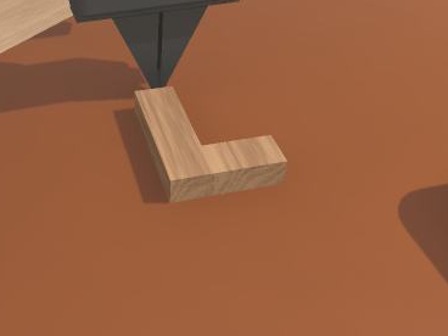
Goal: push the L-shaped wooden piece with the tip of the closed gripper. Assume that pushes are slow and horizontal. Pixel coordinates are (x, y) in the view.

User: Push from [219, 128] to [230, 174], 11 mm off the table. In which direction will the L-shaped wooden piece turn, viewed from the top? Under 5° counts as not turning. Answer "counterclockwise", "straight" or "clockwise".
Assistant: clockwise
